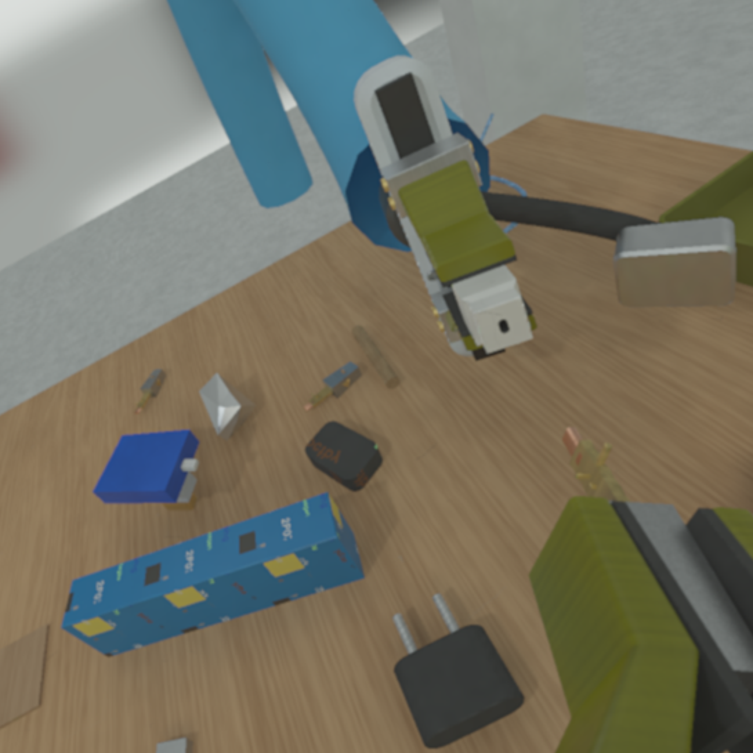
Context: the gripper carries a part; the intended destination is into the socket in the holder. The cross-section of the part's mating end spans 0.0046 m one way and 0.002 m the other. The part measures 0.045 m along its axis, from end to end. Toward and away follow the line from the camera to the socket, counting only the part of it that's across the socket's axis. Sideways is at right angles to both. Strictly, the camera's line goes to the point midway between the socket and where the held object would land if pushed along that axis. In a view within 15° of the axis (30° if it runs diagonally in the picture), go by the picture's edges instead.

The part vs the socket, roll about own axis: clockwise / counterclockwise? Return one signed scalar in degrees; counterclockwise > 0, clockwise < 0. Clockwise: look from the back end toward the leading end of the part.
-27
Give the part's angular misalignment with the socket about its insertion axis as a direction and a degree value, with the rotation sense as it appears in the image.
clockwise 27 deg
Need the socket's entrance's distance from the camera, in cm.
16.2 cm
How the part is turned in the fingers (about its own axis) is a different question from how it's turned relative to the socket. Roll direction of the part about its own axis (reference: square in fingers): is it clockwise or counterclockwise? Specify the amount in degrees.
counterclockwise, 2 degrees
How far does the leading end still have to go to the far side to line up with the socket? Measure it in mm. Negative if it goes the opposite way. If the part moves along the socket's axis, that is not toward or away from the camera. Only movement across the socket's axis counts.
3
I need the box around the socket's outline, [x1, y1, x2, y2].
[497, 319, 509, 333]
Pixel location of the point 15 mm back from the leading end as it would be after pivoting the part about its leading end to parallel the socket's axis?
(605, 492)
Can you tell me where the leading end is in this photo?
(568, 434)
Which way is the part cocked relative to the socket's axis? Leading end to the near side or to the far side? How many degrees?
near side, 2 degrees
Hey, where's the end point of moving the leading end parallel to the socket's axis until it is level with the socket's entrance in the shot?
(496, 319)
